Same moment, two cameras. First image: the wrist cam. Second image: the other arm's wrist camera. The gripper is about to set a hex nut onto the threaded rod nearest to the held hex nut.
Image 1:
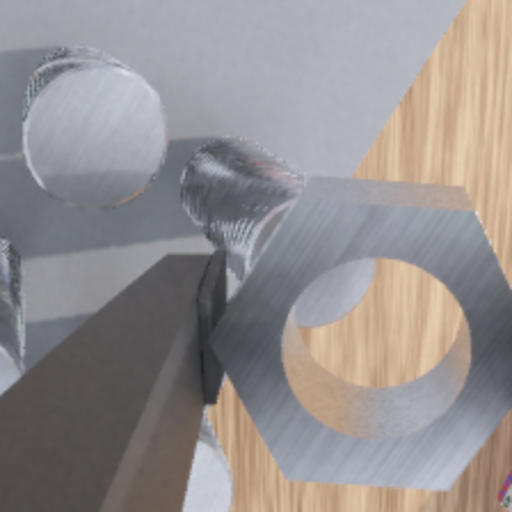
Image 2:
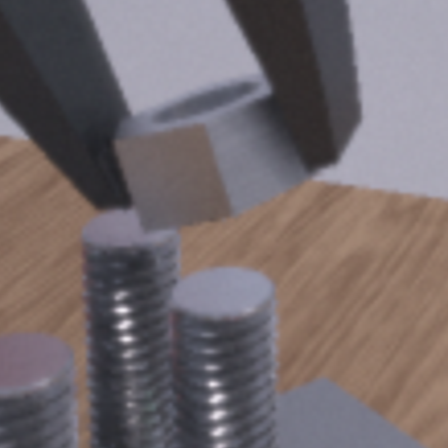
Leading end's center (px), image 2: (233, 191)
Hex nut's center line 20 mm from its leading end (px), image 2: (206, 103)
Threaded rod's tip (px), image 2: (222, 289)
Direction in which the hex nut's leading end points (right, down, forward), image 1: [-0.01, -0.37, 0.93]
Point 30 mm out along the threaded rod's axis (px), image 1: (366, 314)
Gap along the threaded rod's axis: 24.2 mm
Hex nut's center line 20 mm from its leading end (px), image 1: (376, 350)
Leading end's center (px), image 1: (378, 308)

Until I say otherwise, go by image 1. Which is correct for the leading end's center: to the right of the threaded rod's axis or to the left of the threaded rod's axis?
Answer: Right
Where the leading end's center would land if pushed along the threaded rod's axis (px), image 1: (333, 269)
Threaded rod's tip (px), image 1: (313, 263)
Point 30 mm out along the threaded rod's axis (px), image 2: (220, 161)
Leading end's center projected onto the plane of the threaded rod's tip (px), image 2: (235, 294)

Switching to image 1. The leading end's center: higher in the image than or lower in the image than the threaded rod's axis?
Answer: Lower

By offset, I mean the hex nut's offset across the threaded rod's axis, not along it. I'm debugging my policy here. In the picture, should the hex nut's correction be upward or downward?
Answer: Upward

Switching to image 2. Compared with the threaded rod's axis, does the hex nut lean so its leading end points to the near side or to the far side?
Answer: Near side
